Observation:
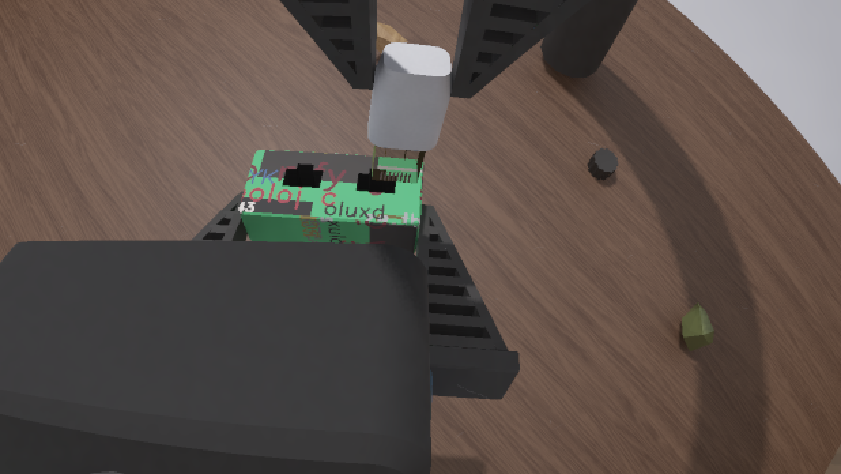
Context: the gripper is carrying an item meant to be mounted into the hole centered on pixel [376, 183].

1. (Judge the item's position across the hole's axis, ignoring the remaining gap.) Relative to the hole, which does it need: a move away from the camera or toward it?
away
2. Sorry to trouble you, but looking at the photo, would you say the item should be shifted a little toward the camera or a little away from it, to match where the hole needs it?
away
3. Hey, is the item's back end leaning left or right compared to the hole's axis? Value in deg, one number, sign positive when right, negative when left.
4.8
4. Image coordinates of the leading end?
[394, 171]
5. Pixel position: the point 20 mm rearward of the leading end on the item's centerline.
[405, 117]
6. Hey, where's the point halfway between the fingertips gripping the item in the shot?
[412, 80]
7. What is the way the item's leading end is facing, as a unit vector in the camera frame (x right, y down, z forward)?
[-0.14, 0.42, 0.90]
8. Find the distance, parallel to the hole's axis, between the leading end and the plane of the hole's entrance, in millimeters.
22.9 mm
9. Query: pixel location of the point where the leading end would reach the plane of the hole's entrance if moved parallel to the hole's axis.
[391, 220]
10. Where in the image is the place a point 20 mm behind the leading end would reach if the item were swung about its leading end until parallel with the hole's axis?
[397, 116]
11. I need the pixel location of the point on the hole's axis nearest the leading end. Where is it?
[377, 132]
